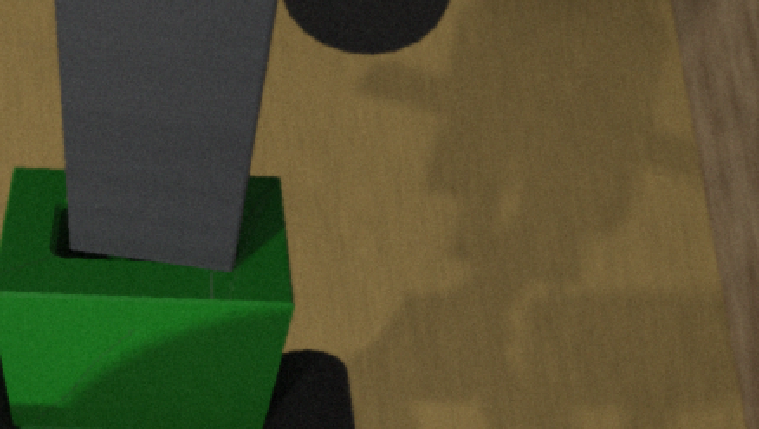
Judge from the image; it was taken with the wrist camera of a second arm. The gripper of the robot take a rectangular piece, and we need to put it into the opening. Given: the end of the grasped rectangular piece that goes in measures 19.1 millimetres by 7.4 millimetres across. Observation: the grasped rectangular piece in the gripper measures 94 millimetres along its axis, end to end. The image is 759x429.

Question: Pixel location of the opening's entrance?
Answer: (144, 230)
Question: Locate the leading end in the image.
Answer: (155, 238)
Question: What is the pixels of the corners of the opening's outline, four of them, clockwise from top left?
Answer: (61, 201), (230, 208), (233, 260), (54, 253)
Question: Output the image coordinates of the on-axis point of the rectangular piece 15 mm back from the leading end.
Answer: (161, 128)
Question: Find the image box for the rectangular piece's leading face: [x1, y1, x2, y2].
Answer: [69, 206, 239, 272]
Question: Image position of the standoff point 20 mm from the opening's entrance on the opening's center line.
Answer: (150, 75)
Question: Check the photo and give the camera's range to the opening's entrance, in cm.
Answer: 9.8 cm
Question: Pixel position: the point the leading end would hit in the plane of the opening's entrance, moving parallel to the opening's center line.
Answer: (155, 239)
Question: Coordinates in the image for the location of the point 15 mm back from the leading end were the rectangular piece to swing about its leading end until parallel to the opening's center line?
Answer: (161, 128)
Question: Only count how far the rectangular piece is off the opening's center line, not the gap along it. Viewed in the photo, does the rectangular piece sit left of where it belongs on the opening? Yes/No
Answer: No
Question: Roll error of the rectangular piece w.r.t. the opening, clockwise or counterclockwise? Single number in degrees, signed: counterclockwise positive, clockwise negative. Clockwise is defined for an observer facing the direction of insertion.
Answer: -8
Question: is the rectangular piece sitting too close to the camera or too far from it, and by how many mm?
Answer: too close to the camera, 1.5 mm
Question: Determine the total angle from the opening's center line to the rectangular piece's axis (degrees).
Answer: 0
